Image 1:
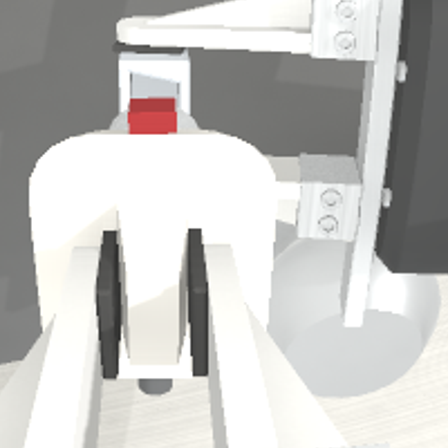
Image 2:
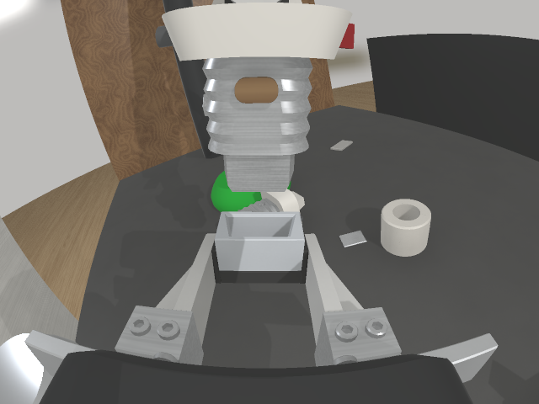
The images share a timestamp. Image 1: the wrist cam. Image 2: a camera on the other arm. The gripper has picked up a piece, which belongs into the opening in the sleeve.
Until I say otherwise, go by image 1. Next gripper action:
It's lined up and straight, so push it straight in.
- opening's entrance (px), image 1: (154, 121)
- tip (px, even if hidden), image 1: (154, 146)
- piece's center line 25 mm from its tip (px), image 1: (154, 192)
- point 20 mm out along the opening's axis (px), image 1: (154, 151)
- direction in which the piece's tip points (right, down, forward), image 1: [-0.02, -0.38, 0.93]
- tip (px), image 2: (258, 184)
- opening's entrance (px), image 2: (259, 224)
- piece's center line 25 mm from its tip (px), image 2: (258, 111)
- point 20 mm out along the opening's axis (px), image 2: (259, 176)
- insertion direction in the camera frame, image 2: [0.00, 0.85, 0.52]
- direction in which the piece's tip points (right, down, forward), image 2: [0.00, 0.85, 0.52]
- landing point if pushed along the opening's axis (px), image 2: (259, 224)
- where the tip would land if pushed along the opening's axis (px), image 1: (154, 122)
